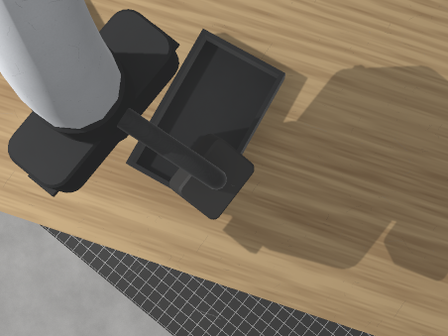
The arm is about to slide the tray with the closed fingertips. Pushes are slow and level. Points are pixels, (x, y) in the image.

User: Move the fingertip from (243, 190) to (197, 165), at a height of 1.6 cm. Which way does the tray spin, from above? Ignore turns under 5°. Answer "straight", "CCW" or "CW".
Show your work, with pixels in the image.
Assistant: In the image, it goes mostly left.
The center of mass is at (207, 120).
The push's line passes below the center of mass.
Pushing left, below the center of mass, turns it clockwise.
Answer: CW
